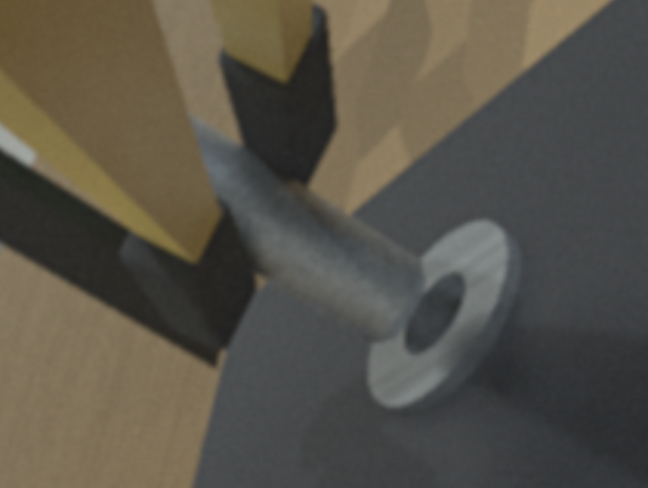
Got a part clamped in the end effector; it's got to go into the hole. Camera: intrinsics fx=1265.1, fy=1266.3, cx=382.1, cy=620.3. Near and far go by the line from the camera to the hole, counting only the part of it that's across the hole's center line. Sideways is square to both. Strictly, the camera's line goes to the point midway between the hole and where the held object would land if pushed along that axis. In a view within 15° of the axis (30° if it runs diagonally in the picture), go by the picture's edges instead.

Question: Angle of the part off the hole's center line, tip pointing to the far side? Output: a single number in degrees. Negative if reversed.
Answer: -13
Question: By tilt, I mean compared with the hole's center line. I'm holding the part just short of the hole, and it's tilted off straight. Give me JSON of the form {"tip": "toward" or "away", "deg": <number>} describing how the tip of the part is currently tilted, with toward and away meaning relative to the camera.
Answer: {"tip": "toward", "deg": 13}
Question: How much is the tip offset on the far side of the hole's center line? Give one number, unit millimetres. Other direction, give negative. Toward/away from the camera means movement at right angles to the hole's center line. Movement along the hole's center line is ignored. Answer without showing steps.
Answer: -3.4
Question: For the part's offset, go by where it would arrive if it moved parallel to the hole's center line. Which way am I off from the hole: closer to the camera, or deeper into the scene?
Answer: Closer to the camera.
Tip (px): (407, 308)
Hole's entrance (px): (434, 313)
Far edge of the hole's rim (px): (417, 302)
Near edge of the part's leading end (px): (412, 313)
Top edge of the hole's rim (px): (460, 273)
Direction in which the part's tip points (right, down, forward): [0.84, 0.44, 0.30]
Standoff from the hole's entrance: 4.7 mm
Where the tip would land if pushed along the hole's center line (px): (439, 330)
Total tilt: 14°
